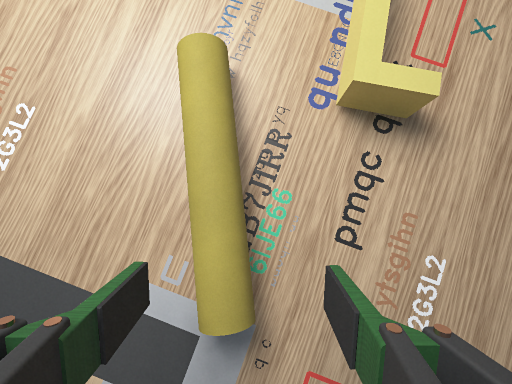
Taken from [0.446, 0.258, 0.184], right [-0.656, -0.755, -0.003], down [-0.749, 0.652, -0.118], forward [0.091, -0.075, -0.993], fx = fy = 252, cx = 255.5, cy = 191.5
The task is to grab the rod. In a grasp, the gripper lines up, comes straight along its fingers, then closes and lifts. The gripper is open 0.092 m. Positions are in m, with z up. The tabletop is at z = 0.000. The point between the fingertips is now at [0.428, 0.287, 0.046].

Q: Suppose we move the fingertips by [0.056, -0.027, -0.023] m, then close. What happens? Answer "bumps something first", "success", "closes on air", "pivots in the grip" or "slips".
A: success

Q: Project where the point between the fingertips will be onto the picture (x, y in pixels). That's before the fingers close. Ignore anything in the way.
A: [215, 179]

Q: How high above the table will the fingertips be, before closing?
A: 0.024 m

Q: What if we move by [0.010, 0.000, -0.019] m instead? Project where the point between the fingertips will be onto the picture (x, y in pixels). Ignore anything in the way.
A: [228, 263]
